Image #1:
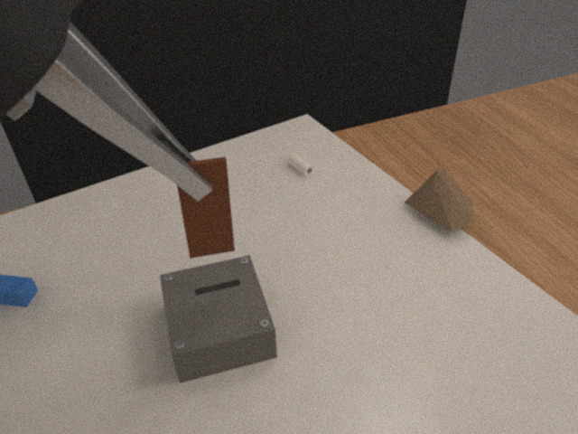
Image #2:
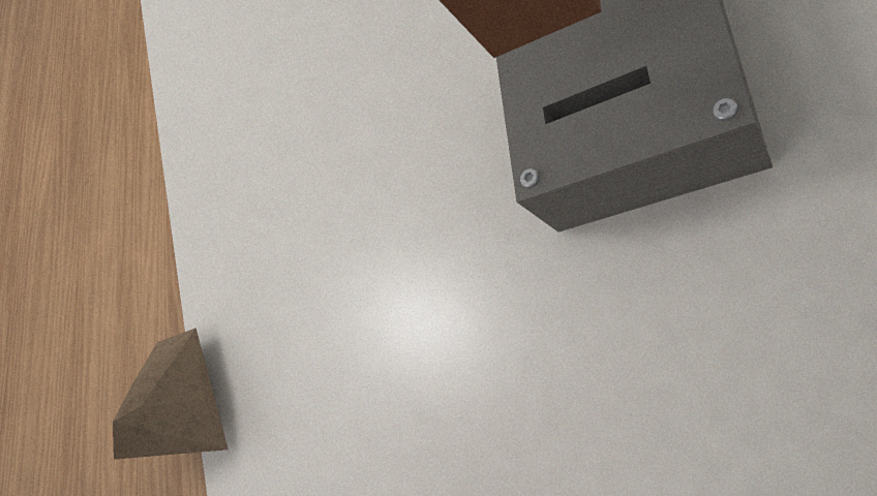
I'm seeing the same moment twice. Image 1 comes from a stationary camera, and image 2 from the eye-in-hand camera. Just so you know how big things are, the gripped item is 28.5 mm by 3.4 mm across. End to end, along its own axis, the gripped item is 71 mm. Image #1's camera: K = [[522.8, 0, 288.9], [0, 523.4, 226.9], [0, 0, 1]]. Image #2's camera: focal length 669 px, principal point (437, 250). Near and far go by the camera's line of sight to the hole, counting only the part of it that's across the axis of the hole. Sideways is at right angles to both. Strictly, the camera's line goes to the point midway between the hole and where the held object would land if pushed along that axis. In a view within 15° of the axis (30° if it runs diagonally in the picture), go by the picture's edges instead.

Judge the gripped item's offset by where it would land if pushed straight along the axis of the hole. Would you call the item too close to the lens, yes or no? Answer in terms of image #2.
No

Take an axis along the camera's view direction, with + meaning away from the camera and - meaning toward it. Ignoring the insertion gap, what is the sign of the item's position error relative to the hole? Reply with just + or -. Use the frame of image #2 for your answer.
+

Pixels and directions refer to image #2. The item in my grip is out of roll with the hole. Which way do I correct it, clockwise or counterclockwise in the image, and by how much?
Counterclockwise, by 3°.

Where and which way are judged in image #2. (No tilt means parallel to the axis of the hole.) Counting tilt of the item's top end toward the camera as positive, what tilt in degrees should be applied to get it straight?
3°

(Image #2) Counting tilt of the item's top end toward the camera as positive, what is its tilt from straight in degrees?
-3°
